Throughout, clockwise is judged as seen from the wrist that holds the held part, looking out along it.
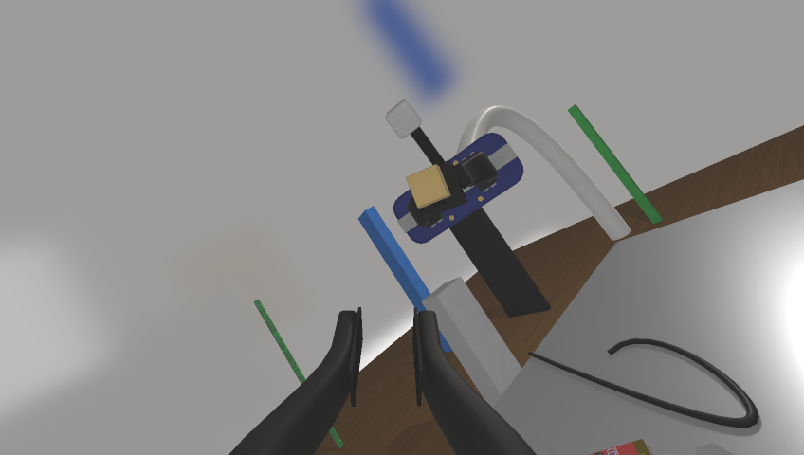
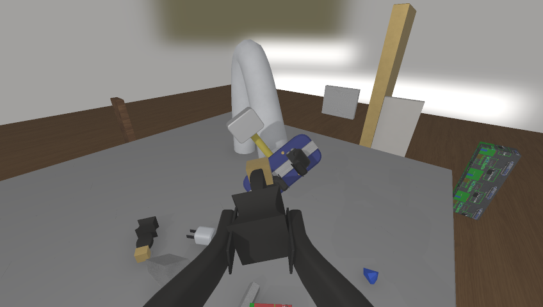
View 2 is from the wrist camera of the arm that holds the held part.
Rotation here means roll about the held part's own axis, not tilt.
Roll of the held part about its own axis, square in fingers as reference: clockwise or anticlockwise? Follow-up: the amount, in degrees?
Anticlockwise, 13 degrees
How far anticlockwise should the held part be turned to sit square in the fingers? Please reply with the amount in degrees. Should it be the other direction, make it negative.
-13
